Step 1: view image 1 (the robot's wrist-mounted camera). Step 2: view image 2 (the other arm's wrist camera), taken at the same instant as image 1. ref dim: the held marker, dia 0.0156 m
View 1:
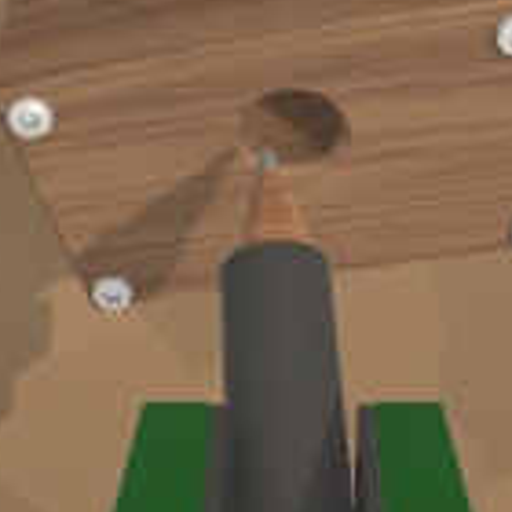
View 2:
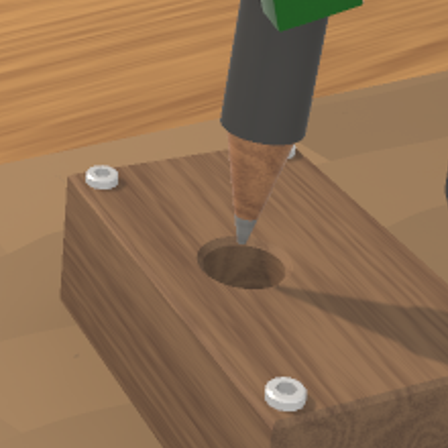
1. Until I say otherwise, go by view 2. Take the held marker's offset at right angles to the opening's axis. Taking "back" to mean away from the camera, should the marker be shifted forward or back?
back
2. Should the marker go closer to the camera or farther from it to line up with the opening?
Farther
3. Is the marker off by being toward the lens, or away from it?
Toward the lens, 4.7 mm.
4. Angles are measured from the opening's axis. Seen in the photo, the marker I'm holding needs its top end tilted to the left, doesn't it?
Yes
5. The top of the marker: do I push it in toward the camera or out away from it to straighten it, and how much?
In toward the camera, 3.4 degrees
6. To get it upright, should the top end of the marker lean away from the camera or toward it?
toward
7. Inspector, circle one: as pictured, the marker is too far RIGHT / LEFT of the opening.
Left
